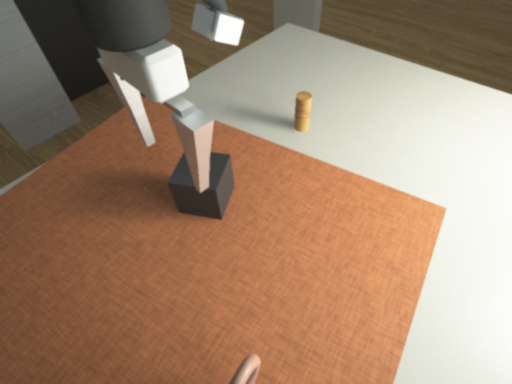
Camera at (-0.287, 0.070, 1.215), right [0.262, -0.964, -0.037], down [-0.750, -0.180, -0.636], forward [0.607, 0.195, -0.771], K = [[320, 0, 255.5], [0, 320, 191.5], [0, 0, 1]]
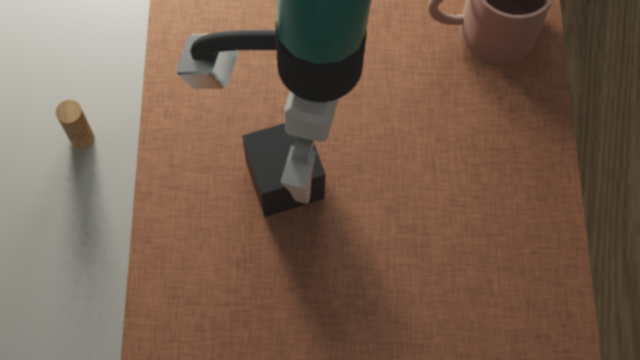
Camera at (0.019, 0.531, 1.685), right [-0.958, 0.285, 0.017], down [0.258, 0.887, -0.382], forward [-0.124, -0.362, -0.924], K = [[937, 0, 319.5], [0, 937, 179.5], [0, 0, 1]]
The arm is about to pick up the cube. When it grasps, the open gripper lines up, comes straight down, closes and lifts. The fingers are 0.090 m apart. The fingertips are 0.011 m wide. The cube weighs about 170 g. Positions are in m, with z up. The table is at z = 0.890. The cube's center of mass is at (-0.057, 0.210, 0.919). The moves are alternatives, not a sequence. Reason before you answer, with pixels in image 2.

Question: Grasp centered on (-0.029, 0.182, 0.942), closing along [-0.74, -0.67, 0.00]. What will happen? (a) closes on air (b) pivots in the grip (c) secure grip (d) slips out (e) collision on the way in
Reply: Open fingertips: (215, 176) and (271, 97)
Their height above the table: 0.052 m
Way in: clear.
The fingers overlap it by 0.005 m from their tips.
They meet a corner or a slope.
That's too steep for friction to hold.
Answer: d

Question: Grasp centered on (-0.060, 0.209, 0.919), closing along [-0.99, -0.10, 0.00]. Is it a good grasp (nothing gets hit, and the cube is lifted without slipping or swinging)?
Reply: Open fingertips: (239, 183) and (334, 148)
Their height above the table: 0.029 m
Way in: clear.
The fingers overlap it by 0.028 m from their tips.
Width at the pads: 0.058 m
Once gripped, the pads press on it head-on.
Weight: about 170 g
Center of mass: (284, 167), 0.001 m horizontally from the middle of where it's gripped
The pads can hold that.
Answer: Yes

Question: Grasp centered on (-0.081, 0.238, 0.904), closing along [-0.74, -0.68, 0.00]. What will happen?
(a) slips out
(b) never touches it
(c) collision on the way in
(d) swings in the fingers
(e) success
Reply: Open fingertips: (292, 236) and (344, 156)
Their height above the table: 0.014 m
Way in: clear.
The fingers overlap it by 0.044 m from their tips.
They meet a corner or a slope.
That's too steep for friction to hold.
Answer: a

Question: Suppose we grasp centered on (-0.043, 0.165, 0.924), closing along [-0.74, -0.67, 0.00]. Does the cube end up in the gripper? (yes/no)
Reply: Open fingertips: (228, 164) and (282, 87)
Their height above the table: 0.034 m
Way in: clear.
The fingers overlap it by 0.024 m from their tips.
They only catch its edge, so the first finger pushes it aside.
Answer: no

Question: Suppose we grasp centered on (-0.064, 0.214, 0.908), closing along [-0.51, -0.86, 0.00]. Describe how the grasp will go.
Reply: Open fingertips: (280, 219) and (306, 130)
Their height above the table: 0.018 m
Way in: clear.
The fingers overlap it by 0.040 m from their tips.
Width at the pads: 0.070 m
Once gripped, the pads press on it about 15° from head-on.
Weight: about 170 g
Center of mass: (284, 167), 0.011 m horizontally from the middle of where it's gripped
The pads can hold that.
Answer: It's held firmly, and lifts cleanly.
